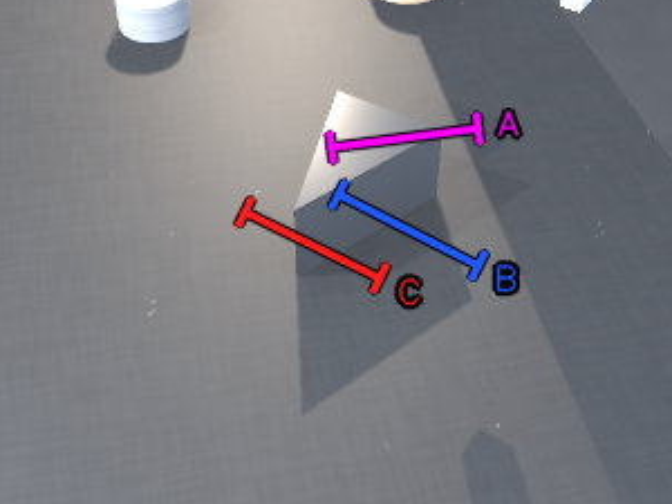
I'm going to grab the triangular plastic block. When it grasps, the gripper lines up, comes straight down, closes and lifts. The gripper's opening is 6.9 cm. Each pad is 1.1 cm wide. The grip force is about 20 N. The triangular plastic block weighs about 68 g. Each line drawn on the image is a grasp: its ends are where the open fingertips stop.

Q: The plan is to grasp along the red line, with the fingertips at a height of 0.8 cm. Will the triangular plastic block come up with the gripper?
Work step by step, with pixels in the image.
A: Open fingertips: (245, 212) and (379, 278)
Way in: clear.
The fingers overlap it by 3.0 cm from their tips.
Width at the pads: 1.1 cm
Once gripped, the pads press on it about 20° from head-on.
Weight: about 68 g
Center of mass: (359, 174), 3.8 cm horizontally from the middle of where it's gripped
The pads can hold that.
Answer: Yes
